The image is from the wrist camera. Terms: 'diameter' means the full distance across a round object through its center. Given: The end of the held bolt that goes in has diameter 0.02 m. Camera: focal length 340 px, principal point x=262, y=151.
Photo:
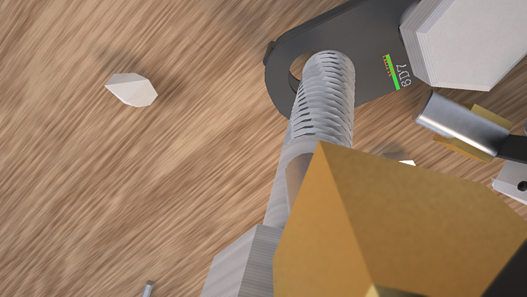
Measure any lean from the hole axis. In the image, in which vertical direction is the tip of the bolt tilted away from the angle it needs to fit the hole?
Up
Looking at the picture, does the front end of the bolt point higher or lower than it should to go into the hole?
higher
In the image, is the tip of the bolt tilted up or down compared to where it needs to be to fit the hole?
up
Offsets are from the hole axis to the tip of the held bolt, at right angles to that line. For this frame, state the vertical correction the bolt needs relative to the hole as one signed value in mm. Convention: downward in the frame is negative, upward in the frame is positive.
-5.7 mm
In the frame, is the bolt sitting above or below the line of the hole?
Above
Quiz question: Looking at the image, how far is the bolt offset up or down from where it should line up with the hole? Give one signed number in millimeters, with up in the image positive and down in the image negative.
+5.7 mm
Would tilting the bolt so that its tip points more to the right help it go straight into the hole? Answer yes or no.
no
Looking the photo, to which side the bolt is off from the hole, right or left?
Right
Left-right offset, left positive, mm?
-4.2 mm
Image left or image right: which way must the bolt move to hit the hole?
Image left
